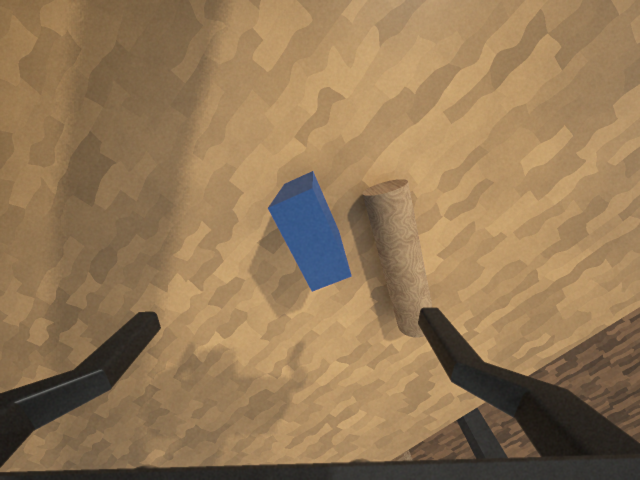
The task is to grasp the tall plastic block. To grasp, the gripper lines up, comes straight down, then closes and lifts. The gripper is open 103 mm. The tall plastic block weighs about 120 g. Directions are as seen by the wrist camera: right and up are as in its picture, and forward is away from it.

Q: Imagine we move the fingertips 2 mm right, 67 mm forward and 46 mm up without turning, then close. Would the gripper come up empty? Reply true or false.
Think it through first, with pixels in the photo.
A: Open fingertips: (227, 217) and (382, 216)
Their height above the table: 59 mm
Way in: clear.
The fingers overlap it by 25 mm from their tips.
Width at the pads: 32 mm
Once gripped, the pads press on it about 20° from head-on.
Weight: about 120 g
Center of mass: (312, 222), 10 mm horizontally from the middle of where it's gripped
The pads can hold that.
Answer: false

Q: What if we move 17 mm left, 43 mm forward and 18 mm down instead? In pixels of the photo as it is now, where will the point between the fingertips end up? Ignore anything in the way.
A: (268, 326)

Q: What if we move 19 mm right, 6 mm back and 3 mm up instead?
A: (338, 315)

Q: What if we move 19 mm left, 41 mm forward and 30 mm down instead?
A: (264, 350)

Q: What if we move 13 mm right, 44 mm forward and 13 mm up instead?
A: (322, 272)

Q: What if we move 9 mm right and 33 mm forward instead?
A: (315, 299)

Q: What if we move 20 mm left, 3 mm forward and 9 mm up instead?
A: (242, 293)

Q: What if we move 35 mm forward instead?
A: (298, 298)
